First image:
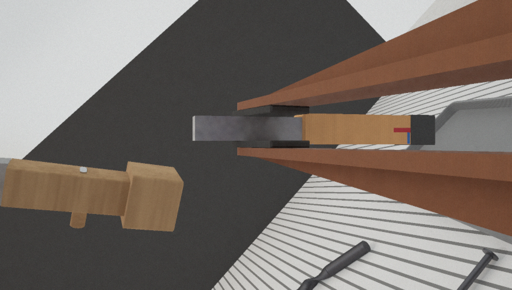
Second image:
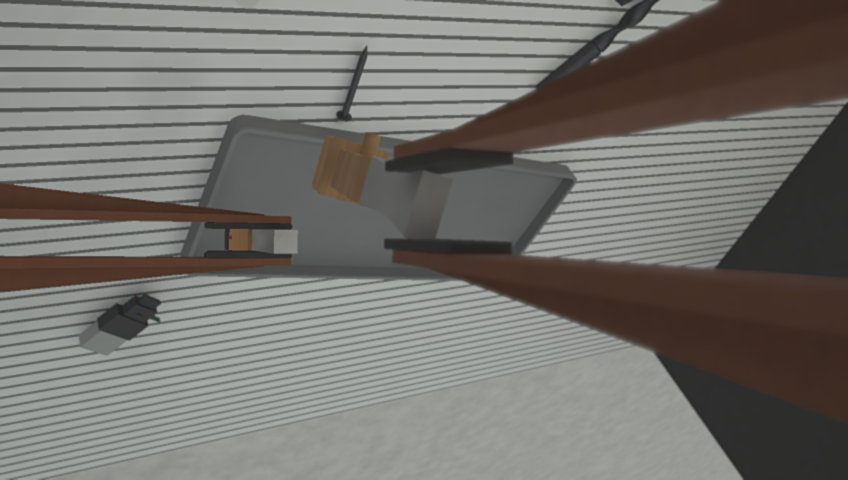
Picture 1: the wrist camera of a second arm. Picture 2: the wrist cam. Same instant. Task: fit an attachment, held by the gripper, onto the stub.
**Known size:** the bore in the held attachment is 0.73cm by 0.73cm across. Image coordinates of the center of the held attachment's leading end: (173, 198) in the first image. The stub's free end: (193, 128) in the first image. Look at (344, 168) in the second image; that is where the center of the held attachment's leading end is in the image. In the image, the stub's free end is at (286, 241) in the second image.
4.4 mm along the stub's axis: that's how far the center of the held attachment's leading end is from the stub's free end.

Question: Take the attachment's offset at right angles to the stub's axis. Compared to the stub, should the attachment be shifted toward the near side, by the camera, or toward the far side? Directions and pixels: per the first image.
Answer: Toward the near side, 16.7 mm.
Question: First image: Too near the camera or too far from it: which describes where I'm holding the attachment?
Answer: Too far from it.
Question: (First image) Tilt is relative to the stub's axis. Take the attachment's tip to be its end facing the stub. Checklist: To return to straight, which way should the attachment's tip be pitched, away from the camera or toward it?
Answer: The tip should be pitched 10° toward the camera.
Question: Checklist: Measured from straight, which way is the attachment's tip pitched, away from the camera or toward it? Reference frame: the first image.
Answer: The tip is pitched 10° away from the camera.
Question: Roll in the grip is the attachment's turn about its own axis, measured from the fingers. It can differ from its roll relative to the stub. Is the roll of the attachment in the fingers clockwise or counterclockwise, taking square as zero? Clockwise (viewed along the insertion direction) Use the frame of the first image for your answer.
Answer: clockwise
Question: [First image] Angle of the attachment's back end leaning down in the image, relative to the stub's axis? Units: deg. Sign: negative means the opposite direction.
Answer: -8
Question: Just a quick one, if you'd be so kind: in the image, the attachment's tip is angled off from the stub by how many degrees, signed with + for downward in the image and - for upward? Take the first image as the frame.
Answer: +8°
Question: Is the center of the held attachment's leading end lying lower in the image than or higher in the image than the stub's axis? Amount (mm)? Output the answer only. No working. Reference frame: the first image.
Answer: lower, 20.2 mm
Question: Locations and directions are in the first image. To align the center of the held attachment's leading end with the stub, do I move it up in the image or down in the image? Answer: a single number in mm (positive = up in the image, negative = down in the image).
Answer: 20.2
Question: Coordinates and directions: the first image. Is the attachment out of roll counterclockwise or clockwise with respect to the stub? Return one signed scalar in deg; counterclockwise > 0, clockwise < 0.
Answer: -13
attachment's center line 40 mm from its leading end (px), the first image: (28, 183)
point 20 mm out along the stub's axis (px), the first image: (117, 127)
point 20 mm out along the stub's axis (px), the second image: (305, 243)
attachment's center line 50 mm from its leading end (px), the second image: (381, 185)
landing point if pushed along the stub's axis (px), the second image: (339, 170)
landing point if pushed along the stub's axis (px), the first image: (188, 197)
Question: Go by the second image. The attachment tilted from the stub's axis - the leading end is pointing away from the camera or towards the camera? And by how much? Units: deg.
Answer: away, 10°
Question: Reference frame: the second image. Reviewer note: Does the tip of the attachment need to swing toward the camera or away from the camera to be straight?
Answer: The tip needs to swing 10° toward the camera.
